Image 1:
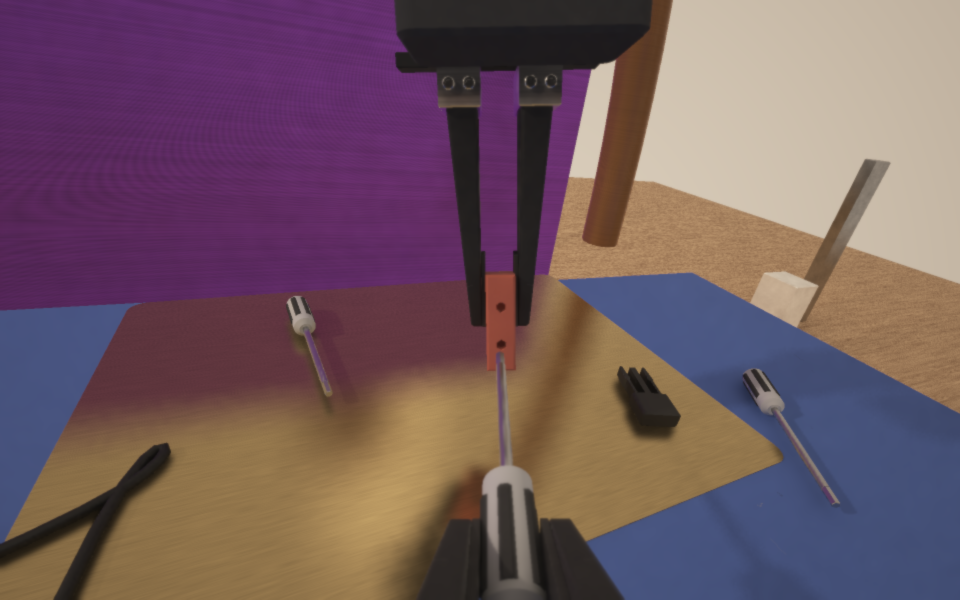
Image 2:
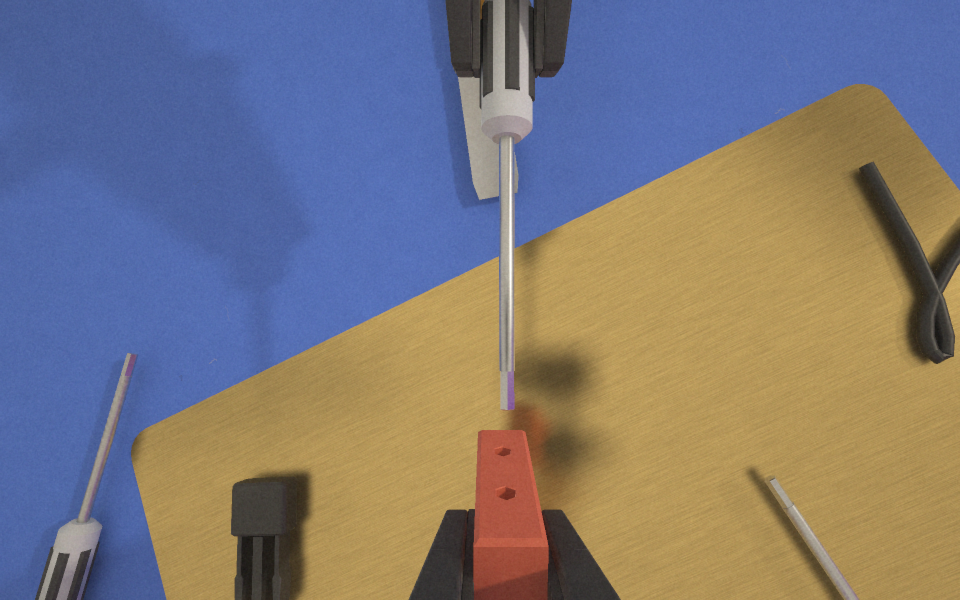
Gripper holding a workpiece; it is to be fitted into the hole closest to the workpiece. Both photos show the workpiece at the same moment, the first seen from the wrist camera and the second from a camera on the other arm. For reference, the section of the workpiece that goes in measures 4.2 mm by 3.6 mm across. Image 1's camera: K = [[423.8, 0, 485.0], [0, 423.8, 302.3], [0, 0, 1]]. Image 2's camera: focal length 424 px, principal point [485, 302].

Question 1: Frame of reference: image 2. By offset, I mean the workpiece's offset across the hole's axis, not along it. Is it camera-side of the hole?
No.
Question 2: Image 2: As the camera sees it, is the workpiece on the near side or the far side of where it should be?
the far side
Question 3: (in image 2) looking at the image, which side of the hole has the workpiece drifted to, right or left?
right
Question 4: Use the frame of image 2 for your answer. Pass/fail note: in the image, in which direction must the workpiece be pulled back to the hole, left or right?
Left
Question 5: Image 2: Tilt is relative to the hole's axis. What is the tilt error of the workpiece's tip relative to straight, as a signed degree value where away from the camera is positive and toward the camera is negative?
-13°
